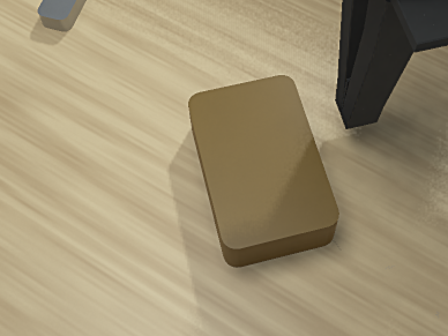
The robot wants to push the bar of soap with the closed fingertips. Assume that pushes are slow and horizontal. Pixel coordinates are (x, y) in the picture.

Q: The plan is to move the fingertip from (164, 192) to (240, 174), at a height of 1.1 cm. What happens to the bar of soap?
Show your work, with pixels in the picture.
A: In the picture, it goes mostly right.
The center of mass is at (260, 167).
The push's line passes through the center of mass.
Pushing right, through the center of mass, slides it with almost no turn.
Answer: It slides along with almost no turn.
